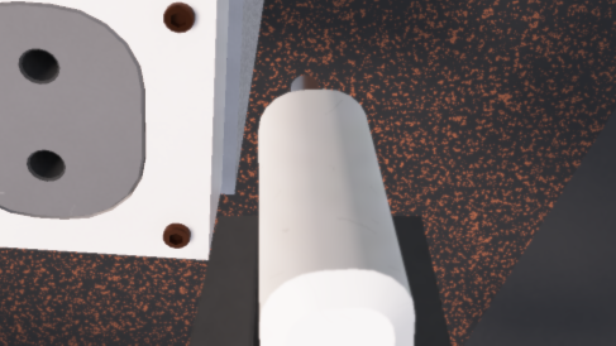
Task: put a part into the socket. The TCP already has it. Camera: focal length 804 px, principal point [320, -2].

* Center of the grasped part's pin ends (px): [305, 139]
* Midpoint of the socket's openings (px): [42, 117]
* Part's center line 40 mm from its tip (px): [325, 325]
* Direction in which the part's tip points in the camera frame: [-0.07, -0.37, 0.93]
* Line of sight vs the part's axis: 32 degrees
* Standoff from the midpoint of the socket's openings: 2.8 mm
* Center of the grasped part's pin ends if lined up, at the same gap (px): [37, 127]
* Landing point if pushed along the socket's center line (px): [305, 129]
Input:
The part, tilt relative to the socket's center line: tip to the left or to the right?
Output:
Left
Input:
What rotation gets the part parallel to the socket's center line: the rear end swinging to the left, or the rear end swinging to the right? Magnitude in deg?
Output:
Left, 3 degrees
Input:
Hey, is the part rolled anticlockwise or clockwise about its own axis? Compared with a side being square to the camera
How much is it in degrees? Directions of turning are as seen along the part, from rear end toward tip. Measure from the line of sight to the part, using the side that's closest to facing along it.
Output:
Clockwise, 5 degrees
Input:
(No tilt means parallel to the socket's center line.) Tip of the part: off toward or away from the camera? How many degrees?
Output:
Away, 4°
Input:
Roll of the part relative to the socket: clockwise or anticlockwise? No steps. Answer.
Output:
Anticlockwise
